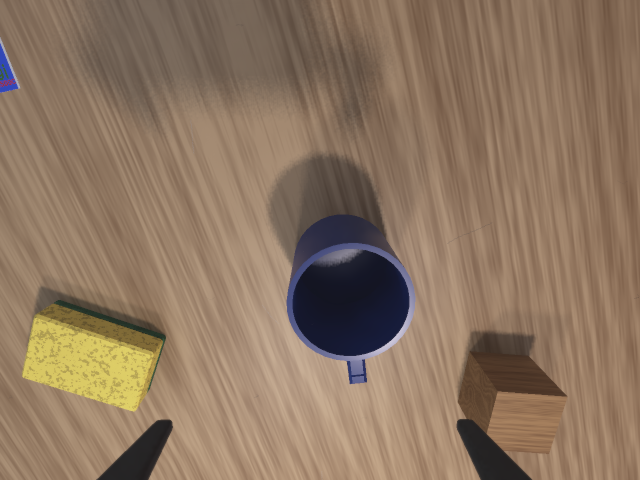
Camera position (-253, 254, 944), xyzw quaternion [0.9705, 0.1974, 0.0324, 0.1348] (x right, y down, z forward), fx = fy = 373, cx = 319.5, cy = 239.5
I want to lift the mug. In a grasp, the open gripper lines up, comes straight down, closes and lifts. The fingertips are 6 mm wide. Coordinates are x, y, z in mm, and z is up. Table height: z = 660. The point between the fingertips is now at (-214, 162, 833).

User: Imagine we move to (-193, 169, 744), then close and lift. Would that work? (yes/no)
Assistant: no

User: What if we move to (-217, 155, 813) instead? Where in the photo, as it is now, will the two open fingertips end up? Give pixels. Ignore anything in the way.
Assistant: (178, 399) and (425, 399)

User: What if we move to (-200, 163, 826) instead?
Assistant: (216, 421) and (483, 420)

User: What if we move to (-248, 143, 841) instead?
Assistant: (49, 454) and (350, 453)

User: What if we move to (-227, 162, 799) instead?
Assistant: (174, 357) and (404, 357)

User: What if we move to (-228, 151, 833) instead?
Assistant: (126, 434) and (409, 433)

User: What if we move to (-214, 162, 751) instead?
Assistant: (226, 316) and (404, 316)

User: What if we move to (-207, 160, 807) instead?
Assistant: (209, 388) and (447, 387)

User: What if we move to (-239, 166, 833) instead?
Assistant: (107, 393) and (400, 392)
